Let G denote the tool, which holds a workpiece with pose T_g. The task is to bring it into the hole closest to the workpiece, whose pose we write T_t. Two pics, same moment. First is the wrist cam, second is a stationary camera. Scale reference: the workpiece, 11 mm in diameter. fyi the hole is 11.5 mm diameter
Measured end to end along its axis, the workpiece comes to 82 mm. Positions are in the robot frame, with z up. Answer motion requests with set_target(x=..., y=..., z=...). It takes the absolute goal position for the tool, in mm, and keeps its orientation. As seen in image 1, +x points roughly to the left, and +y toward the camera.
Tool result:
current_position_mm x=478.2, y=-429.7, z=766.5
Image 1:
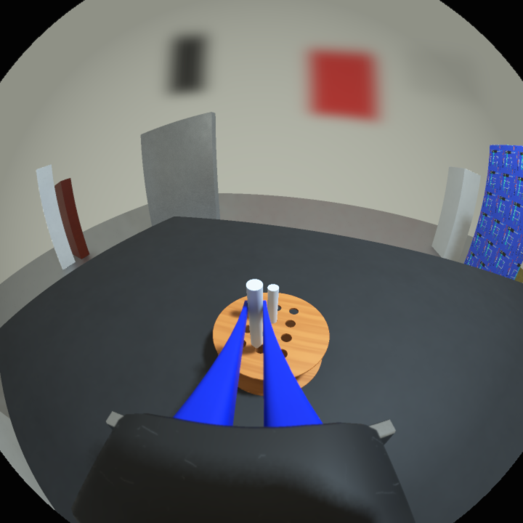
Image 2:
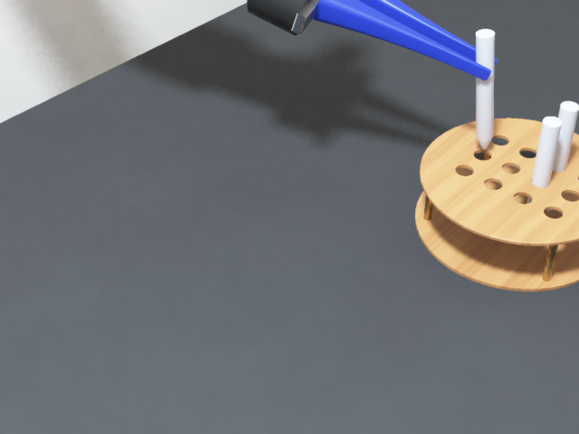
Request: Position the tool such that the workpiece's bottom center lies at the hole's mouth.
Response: set_target(x=474.6, y=-429.6, z=763.4)
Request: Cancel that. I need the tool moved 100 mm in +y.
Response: set_target(x=478.2, y=-329.7, z=766.5)
